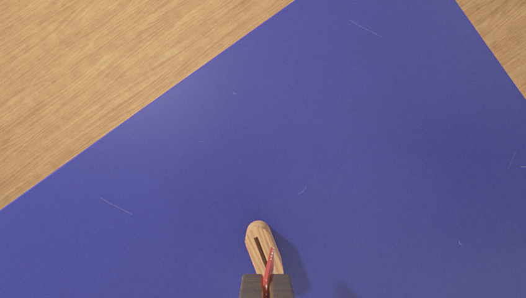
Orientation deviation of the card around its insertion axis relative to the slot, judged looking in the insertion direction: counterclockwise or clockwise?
clockwise
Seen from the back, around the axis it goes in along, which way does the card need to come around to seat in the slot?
Counterclockwise
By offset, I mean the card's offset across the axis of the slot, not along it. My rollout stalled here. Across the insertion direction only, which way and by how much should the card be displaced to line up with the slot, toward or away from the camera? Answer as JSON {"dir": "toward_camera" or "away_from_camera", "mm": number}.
{"dir": "away_from_camera", "mm": 2.3}
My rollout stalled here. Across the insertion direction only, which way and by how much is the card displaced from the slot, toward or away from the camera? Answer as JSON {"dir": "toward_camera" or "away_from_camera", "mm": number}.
{"dir": "toward_camera", "mm": 2.3}
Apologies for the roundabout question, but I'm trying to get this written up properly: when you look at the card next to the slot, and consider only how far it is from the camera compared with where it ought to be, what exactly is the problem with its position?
It's too close to the camera
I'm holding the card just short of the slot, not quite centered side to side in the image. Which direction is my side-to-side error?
Rightward.
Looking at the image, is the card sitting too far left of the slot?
No
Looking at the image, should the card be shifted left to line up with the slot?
Yes
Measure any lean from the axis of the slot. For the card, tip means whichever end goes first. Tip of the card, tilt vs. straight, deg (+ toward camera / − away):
2°
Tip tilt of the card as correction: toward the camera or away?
As correction, the tip should be tilted 2° away from the camera.
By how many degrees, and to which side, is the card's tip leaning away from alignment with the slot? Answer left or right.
9 degrees, right
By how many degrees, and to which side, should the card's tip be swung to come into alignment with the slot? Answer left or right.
9 degrees, left
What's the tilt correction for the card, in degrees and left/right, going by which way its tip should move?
9° left
